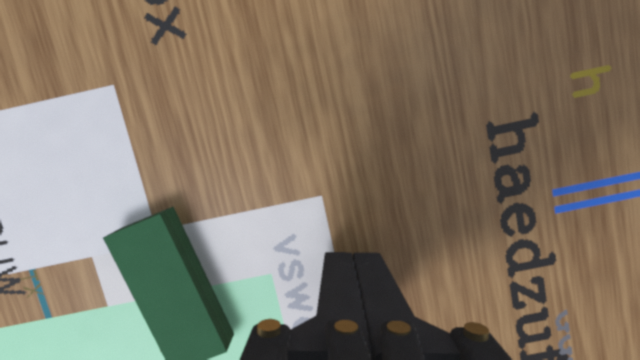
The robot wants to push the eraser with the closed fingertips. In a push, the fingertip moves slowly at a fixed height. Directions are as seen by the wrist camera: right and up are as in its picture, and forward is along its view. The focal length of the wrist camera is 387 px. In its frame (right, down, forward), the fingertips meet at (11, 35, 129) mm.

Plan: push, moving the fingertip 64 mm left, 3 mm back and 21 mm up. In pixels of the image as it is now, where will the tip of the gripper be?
(156, 225)

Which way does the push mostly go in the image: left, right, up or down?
left

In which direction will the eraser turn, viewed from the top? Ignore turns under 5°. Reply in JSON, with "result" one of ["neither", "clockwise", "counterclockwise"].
{"result": "counterclockwise"}

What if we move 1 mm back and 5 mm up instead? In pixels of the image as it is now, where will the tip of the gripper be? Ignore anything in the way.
(351, 270)
